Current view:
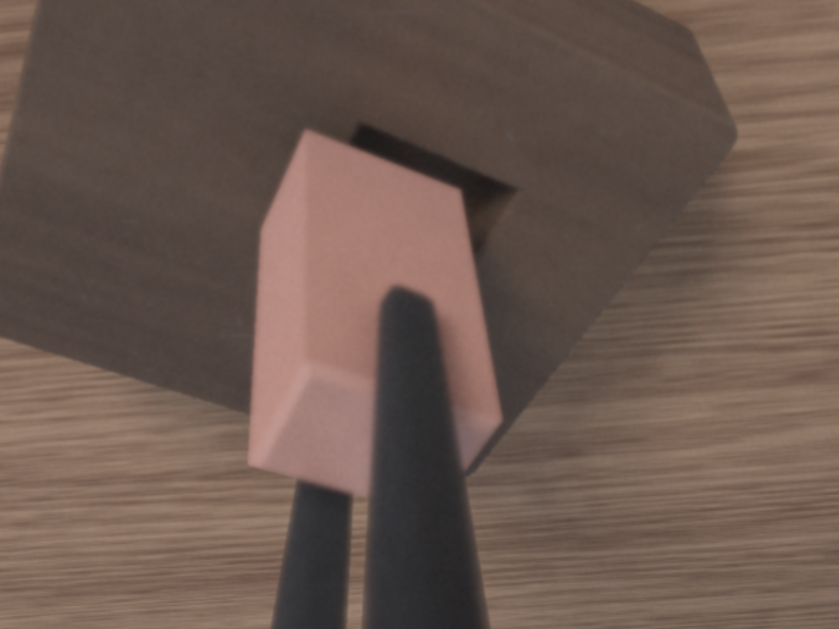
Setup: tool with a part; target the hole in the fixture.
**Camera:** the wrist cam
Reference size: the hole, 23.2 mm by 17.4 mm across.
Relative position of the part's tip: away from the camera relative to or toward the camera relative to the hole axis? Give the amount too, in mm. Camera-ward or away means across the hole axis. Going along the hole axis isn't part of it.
Toward, 3.5 mm

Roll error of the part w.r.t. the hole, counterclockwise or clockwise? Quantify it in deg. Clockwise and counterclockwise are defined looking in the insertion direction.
0 deg

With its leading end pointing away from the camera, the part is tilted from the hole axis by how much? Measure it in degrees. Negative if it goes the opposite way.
1

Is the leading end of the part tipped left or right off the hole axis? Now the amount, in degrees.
Left, 2 deg

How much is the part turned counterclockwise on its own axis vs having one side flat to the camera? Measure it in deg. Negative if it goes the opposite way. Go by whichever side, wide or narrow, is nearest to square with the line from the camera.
-27
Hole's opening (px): [412, 211]
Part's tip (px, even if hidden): [359, 205]
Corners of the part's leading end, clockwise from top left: [310, 135], [449, 189], [403, 268], [271, 221]
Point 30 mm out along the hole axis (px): [420, 359]
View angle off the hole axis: 34 deg
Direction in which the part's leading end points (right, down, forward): [-0.05, -0.73, 0.68]
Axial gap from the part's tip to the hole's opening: 3.5 mm
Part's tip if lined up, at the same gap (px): [413, 226]
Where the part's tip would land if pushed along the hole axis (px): [359, 190]
